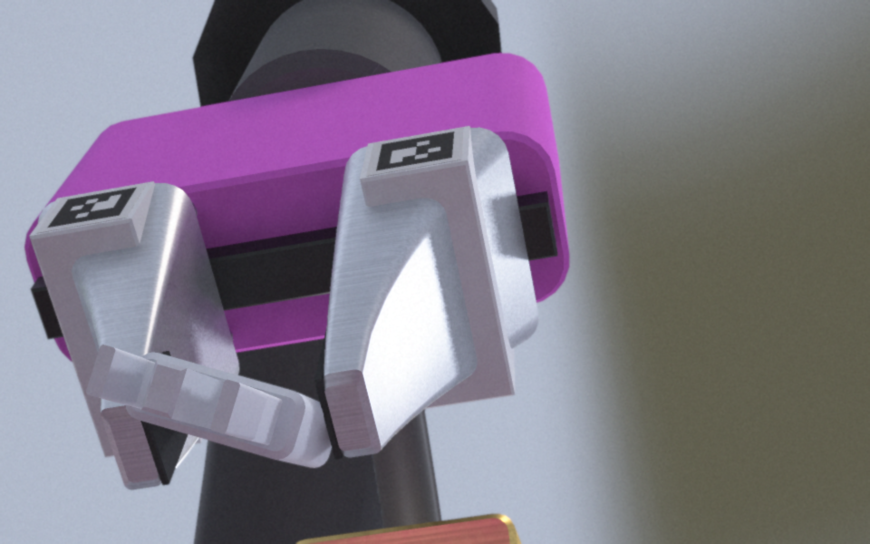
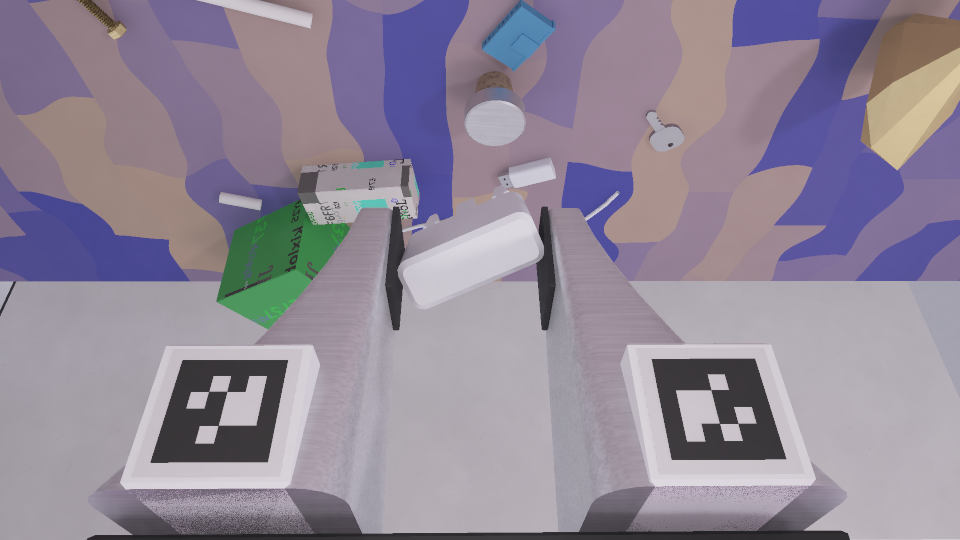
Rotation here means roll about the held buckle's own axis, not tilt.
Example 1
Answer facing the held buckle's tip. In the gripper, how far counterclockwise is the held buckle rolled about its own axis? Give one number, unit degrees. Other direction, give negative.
-24

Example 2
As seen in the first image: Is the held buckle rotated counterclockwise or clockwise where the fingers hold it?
Clockwise

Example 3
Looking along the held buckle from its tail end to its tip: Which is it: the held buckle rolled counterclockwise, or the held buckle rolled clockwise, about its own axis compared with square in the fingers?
Counterclockwise

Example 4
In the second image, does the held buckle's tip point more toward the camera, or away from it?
Away
